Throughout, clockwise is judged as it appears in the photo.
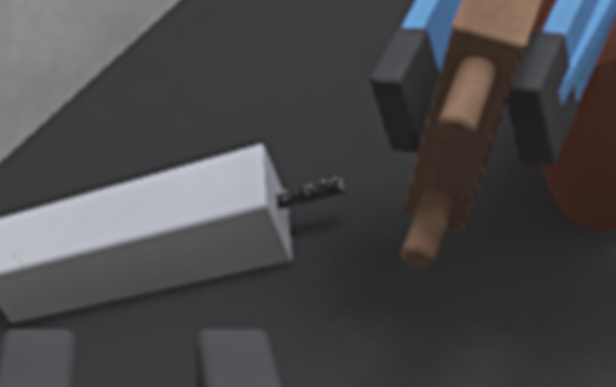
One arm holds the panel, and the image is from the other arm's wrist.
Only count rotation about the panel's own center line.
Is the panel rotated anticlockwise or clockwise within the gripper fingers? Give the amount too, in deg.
22° clockwise
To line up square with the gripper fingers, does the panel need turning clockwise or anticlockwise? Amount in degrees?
22° anticlockwise
